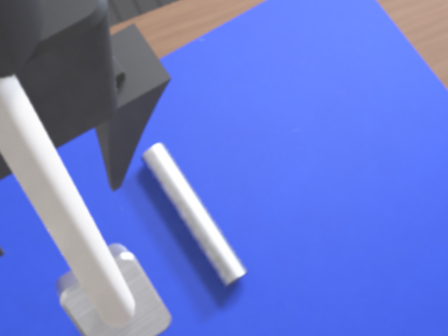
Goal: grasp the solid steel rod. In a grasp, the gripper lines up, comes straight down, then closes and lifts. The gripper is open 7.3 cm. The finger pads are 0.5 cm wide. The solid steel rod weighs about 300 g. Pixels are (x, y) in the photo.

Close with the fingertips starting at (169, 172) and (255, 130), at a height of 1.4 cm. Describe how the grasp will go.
A finger hits the solid steel rod on the way in.
